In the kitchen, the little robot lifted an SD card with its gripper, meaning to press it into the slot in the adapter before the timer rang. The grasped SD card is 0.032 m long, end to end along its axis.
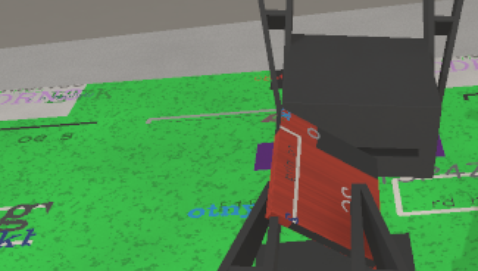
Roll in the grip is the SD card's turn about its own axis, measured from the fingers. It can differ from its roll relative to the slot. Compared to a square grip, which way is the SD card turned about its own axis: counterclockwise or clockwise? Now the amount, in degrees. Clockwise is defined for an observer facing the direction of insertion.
Clockwise, 31°

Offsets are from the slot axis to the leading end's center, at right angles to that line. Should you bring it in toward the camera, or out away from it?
Out away from it

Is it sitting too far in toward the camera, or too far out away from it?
Too far in toward the camera

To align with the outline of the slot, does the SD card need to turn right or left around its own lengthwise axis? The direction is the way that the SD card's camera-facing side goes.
Left

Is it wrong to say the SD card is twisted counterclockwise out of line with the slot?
Yes

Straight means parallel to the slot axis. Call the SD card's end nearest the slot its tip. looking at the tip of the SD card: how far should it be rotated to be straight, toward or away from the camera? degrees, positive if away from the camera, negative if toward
+3°

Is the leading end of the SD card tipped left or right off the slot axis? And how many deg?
0°

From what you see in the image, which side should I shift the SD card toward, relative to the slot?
The right

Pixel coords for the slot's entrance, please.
[369, 151]

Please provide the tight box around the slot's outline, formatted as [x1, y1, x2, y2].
[319, 146, 419, 157]

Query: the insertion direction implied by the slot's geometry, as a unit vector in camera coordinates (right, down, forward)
[-0.01, -0.51, 0.86]

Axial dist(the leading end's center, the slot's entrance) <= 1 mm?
No

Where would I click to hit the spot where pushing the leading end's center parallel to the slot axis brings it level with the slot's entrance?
[328, 92]

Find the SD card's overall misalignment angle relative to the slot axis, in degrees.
3°
